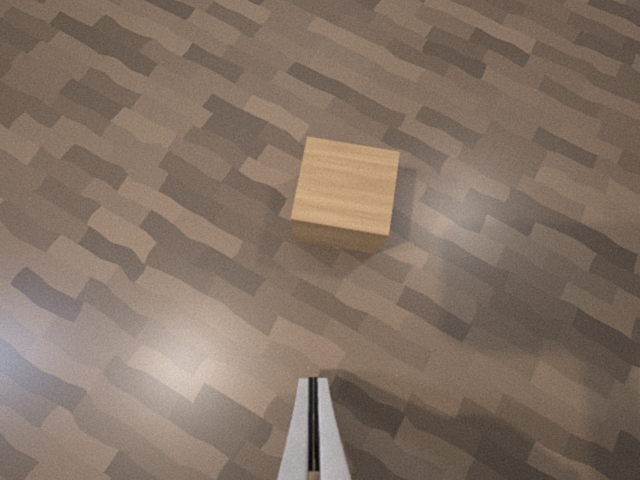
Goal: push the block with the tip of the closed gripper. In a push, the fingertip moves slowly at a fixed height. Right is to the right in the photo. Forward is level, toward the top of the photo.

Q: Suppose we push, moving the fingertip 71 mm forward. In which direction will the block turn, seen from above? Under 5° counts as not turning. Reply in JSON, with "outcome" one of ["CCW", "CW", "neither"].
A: {"outcome": "CW"}

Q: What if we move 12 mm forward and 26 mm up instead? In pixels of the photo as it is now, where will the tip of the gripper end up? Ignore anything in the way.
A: [313, 360]
